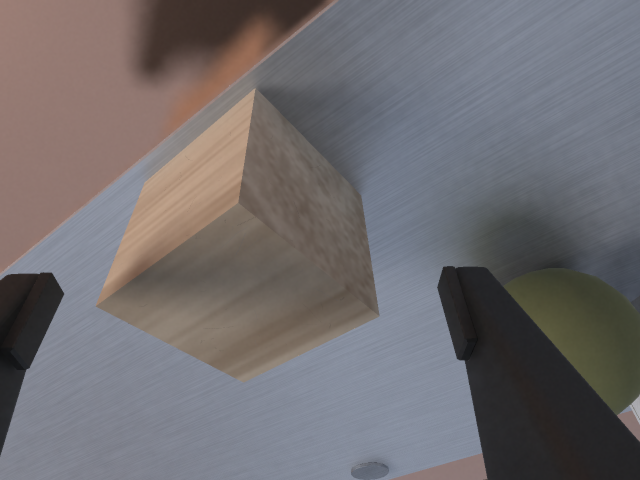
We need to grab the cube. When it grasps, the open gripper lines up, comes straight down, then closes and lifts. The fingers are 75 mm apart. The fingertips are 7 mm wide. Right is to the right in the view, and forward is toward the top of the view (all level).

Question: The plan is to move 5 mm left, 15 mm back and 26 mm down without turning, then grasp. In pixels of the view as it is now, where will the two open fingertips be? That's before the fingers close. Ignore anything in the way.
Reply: (101, 244) and (390, 240)

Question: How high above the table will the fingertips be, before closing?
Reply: 19 mm

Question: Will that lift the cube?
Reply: Yes.

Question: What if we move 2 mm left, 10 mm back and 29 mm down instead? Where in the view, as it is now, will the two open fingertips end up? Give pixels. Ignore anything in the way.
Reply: (110, 220) and (401, 216)

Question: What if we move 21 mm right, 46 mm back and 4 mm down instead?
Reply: (208, 378) and (481, 372)
